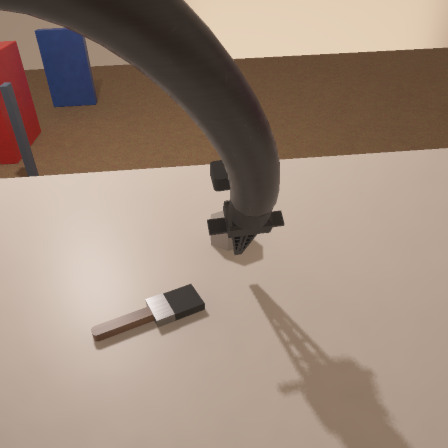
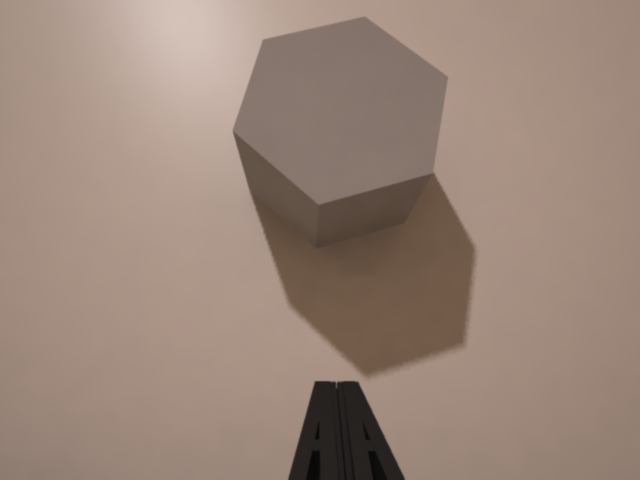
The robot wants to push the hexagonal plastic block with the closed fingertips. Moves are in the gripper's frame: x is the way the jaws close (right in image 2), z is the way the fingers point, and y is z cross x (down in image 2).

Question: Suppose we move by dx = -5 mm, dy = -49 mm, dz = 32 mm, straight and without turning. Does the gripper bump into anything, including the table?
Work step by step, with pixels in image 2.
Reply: Path of the gripper's tip: (335, 398) to (318, 190)
Height above the table: 35 mm to 35 mm
After 48 mm, a finger hits the hexagonal plastic block at (318, 206).
Answer: Yes

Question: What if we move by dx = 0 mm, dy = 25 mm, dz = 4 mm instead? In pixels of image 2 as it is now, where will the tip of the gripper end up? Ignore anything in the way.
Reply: (332, 470)
